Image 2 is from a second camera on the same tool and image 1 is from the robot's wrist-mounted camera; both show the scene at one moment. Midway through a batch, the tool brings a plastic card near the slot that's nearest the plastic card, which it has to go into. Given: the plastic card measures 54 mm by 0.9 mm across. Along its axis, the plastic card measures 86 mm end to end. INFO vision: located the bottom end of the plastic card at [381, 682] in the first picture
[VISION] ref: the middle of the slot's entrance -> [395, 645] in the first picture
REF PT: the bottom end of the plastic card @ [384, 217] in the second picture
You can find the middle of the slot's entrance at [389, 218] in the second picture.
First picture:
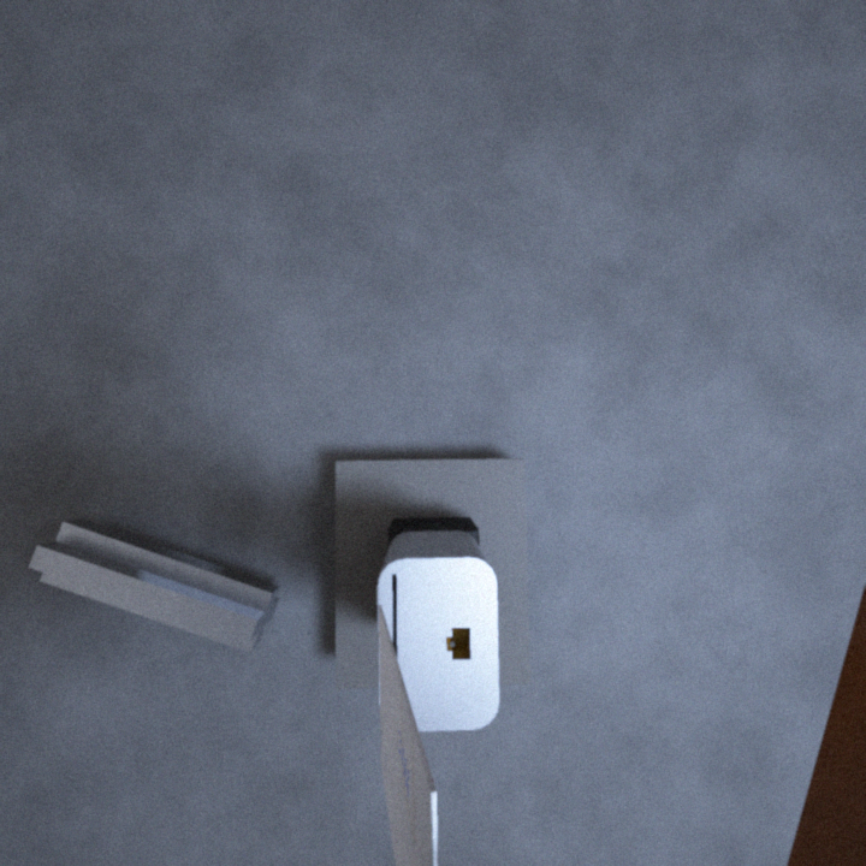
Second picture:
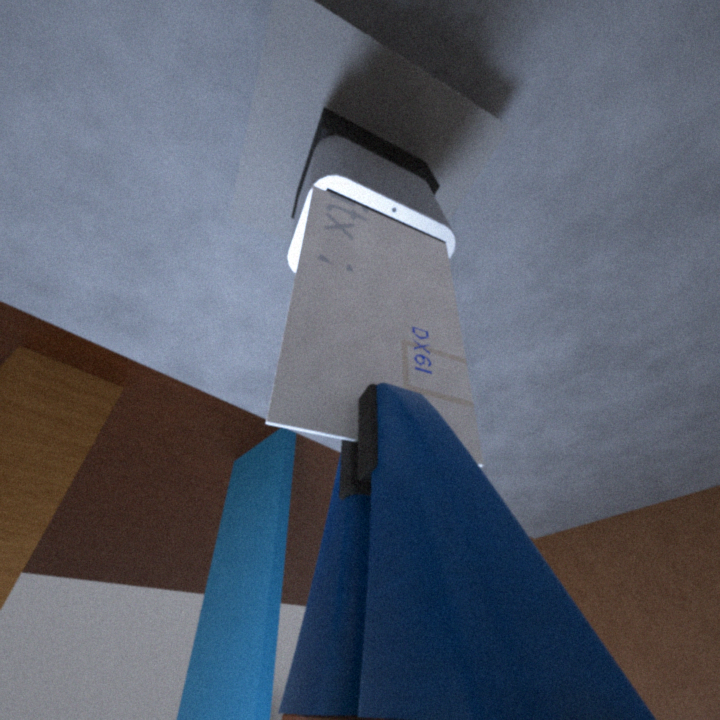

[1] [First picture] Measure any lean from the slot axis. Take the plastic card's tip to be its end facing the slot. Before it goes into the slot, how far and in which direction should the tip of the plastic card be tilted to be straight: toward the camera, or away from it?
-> 2° toward the camera

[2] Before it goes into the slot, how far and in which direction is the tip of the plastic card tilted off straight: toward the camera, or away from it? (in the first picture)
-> 2° away from the camera

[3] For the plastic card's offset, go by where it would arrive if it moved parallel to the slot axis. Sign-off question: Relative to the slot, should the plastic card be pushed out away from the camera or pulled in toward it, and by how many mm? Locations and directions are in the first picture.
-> In toward the camera, 7.0 mm

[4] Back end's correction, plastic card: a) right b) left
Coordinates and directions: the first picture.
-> b

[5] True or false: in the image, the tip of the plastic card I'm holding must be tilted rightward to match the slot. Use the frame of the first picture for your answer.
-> True

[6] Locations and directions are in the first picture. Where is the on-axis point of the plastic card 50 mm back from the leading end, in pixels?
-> [402, 792]

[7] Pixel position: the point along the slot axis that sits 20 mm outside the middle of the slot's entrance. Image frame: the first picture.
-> [391, 672]

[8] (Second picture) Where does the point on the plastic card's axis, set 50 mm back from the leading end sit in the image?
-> [385, 323]

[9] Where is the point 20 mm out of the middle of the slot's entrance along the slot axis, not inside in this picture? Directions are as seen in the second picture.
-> [395, 241]

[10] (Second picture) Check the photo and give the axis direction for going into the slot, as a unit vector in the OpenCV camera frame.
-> [-0.05, -0.71, 0.70]

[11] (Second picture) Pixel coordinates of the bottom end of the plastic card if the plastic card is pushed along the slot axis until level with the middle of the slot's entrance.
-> [380, 202]

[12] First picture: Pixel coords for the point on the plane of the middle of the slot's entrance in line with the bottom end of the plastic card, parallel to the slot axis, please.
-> [384, 662]
